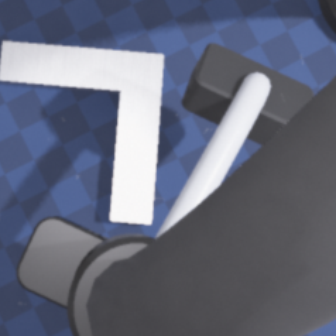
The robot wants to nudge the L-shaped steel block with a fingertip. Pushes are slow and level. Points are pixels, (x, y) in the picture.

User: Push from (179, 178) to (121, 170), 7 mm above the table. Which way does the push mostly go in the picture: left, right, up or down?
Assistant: left

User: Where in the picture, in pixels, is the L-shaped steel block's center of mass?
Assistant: (105, 107)

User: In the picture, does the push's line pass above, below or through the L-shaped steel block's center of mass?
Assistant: Below it

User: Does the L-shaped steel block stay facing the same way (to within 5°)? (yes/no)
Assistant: no
